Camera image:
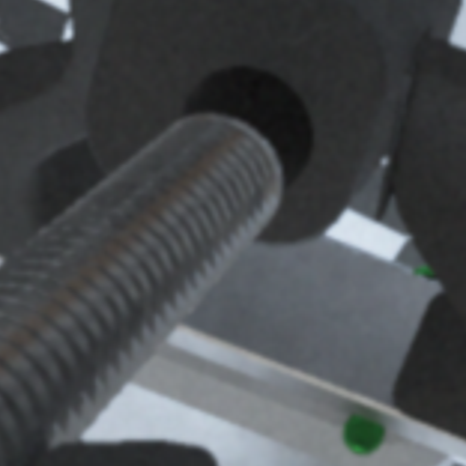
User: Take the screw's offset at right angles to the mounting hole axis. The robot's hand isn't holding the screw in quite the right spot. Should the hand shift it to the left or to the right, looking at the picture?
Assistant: It should shift it to the left.

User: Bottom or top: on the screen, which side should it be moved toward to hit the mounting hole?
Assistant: bottom

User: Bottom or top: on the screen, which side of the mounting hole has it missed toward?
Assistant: top

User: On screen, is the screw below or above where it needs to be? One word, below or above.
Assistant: above
